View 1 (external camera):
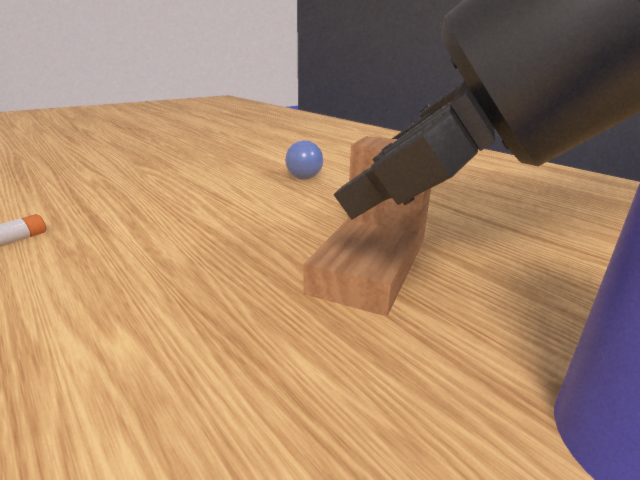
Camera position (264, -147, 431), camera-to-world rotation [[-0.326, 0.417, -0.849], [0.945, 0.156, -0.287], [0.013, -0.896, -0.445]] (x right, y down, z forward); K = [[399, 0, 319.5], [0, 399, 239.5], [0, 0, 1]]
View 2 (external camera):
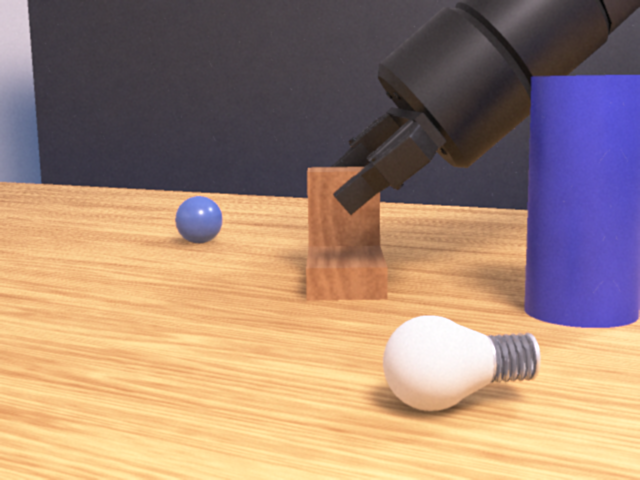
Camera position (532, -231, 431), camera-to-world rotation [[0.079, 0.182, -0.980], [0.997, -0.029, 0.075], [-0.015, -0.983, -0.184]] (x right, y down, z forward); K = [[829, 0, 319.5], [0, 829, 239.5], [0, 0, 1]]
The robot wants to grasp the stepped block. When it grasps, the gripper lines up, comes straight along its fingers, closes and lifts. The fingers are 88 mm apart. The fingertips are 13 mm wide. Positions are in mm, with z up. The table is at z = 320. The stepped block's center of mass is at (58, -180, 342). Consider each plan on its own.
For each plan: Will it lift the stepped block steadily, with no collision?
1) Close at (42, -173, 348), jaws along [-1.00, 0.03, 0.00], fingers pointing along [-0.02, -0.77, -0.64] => Yes.
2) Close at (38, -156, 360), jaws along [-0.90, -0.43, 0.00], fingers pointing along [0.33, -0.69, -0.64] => No.
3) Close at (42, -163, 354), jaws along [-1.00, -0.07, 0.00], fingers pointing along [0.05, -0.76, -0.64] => Yes.
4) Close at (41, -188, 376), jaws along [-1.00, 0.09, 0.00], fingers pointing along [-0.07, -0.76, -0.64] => Yes.
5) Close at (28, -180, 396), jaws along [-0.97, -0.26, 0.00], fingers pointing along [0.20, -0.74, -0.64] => No.
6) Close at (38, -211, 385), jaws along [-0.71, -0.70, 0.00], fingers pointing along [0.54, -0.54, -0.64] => No.
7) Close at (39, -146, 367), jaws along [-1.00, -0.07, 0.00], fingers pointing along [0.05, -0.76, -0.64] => No.
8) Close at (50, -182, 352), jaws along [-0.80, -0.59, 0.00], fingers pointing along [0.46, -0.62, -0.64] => Yes.
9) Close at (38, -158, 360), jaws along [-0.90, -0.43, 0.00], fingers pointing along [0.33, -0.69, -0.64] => No.
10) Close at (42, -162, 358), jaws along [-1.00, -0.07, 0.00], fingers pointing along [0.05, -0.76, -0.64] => Yes.
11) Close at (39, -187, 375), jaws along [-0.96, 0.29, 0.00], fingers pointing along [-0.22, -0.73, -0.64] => Yes.
